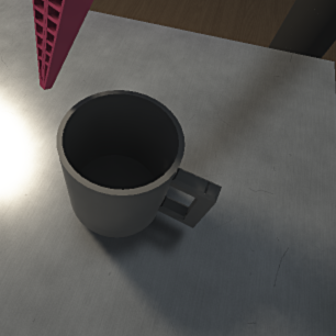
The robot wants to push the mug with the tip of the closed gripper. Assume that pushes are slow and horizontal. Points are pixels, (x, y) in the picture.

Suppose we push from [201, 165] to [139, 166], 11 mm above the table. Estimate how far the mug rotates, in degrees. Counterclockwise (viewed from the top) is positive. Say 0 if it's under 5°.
13
